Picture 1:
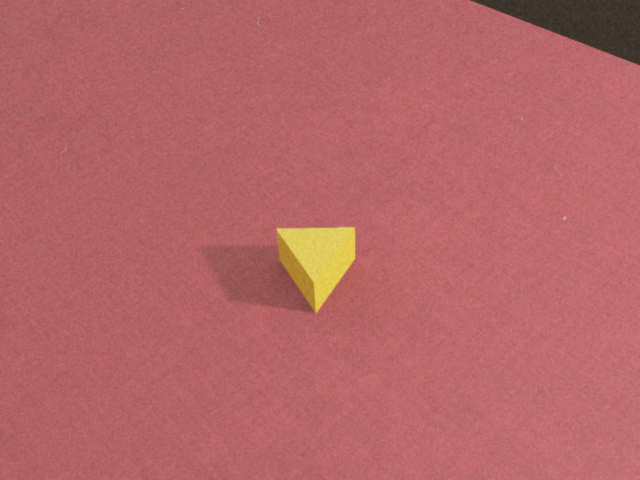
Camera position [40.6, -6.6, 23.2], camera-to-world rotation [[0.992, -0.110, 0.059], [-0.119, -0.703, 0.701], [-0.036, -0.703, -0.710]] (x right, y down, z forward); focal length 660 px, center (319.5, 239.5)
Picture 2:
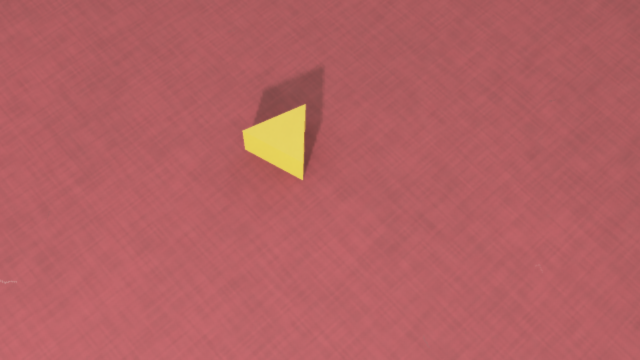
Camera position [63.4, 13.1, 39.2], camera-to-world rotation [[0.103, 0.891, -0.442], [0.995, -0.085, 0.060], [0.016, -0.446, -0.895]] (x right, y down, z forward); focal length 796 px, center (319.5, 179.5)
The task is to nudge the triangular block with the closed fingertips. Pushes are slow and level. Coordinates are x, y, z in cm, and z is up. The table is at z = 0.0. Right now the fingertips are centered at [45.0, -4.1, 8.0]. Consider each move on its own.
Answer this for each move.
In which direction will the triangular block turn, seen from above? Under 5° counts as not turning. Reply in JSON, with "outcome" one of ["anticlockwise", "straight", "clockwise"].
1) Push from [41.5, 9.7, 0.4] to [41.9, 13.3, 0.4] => {"outcome": "straight"}
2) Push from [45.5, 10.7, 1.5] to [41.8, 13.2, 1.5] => {"outcome": "clockwise"}
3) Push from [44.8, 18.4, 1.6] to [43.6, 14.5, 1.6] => {"outcome": "clockwise"}
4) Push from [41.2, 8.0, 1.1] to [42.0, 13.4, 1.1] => {"outcome": "straight"}
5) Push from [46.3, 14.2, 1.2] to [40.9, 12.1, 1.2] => {"outcome": "clockwise"}
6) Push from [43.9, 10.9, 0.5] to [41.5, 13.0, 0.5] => {"outcome": "clockwise"}
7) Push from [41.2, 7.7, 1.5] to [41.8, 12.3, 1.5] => {"outcome": "straight"}
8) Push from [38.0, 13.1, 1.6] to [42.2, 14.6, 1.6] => {"outcome": "clockwise"}
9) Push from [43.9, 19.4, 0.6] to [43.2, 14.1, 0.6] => {"outcome": "clockwise"}
